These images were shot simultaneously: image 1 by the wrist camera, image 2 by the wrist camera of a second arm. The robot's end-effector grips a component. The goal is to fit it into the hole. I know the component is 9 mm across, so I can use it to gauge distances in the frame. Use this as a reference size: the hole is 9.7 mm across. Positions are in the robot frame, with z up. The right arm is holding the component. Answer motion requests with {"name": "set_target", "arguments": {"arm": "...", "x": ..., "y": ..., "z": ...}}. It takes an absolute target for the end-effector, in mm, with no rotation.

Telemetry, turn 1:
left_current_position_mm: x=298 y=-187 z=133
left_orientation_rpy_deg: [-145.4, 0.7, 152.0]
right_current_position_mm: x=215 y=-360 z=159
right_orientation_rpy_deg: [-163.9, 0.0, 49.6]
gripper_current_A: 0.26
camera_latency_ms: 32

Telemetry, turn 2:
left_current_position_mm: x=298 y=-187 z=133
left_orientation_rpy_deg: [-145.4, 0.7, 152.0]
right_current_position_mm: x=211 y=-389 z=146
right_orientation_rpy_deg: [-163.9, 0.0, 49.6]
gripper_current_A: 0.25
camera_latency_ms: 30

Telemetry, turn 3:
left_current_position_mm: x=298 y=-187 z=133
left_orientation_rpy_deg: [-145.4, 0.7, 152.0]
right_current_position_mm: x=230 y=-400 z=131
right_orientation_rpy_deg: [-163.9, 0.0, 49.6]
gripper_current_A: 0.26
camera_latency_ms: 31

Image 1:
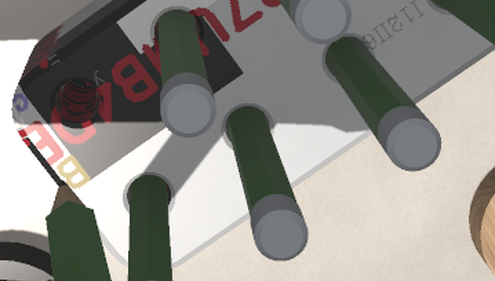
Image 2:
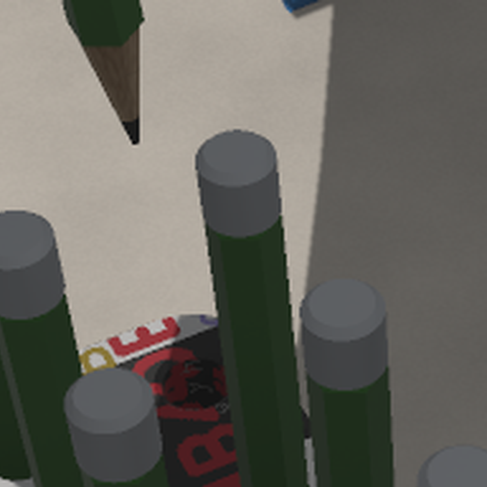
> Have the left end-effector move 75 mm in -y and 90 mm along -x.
{"name": "set_target", "arguments": {"arm": "left", "x": 208, "y": -262, "z": 133}}
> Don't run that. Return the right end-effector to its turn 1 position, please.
{"name": "set_target", "arguments": {"arm": "right", "x": 215, "y": -360, "z": 159}}
